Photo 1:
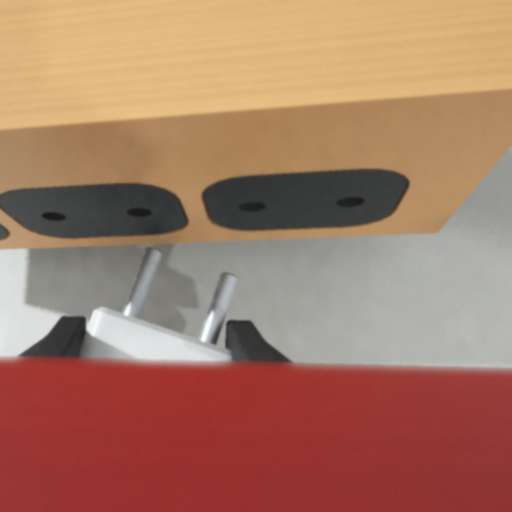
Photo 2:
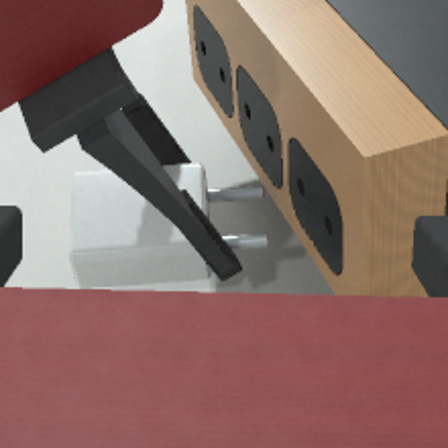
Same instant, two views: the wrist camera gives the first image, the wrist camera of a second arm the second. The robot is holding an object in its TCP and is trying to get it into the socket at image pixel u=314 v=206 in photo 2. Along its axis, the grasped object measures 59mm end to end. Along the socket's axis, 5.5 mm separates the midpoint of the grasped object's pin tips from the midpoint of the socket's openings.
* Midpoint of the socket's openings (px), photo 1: [300, 204]
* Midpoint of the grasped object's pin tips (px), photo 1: [191, 262]
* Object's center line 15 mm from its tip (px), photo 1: [171, 321]
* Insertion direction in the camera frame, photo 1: [0.02, -0.99, 0.17]
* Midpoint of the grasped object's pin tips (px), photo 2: [266, 215]
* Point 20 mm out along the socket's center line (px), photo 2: [247, 225]
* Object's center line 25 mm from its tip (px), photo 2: [184, 221]
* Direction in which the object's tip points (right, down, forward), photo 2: [1.00, -0.08, -0.02]
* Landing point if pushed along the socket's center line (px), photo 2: [283, 210]
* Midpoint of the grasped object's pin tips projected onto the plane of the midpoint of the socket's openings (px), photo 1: [192, 239]
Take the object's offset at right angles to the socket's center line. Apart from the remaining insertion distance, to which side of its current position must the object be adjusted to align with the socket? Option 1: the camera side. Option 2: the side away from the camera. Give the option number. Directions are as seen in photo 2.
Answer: 1
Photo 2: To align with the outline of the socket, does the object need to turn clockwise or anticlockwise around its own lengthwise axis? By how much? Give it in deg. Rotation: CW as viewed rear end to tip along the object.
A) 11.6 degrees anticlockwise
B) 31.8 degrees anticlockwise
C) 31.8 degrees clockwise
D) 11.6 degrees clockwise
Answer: A
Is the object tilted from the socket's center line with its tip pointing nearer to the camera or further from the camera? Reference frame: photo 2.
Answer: Nearer
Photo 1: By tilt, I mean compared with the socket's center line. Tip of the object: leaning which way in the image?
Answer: Right
